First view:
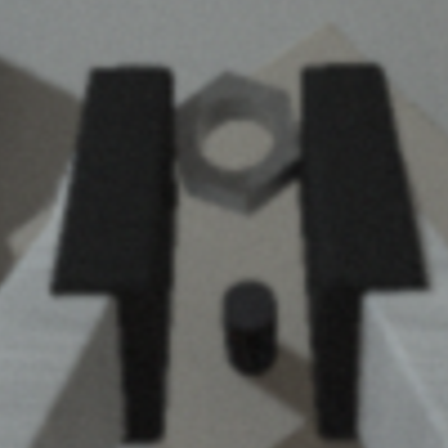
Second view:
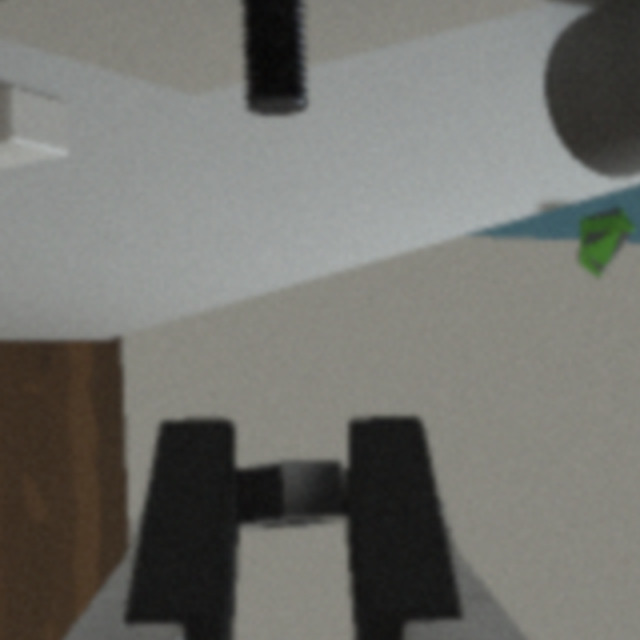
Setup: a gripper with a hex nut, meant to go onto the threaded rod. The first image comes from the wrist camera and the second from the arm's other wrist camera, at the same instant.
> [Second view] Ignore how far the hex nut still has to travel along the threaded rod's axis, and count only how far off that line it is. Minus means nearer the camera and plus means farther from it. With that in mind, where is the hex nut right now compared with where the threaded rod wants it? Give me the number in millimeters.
-2 mm
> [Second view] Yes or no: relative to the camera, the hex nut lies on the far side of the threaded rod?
No
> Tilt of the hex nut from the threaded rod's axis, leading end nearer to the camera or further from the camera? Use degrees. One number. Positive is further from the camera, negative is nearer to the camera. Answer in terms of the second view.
+8.8
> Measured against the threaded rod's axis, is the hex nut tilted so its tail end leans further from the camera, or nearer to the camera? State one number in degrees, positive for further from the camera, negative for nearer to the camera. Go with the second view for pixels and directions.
-8.8
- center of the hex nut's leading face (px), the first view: [239, 155]
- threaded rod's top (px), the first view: [249, 303]
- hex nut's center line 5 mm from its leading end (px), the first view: [236, 138]
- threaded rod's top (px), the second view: [277, 108]
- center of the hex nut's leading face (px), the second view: [290, 467]
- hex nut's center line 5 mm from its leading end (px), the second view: [293, 508]
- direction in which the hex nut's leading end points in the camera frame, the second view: [-0.08, -0.99, 0.14]
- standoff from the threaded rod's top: 44 mm
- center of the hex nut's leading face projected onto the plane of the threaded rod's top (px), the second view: [277, 105]
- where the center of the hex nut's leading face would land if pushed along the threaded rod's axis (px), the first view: [249, 314]
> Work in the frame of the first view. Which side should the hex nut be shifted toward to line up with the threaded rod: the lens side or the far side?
the far side
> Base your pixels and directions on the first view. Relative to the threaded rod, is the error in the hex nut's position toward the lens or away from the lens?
Toward the lens
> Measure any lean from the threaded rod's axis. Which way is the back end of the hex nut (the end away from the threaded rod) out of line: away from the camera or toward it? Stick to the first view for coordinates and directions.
Toward it
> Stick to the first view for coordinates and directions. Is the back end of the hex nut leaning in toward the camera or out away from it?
toward
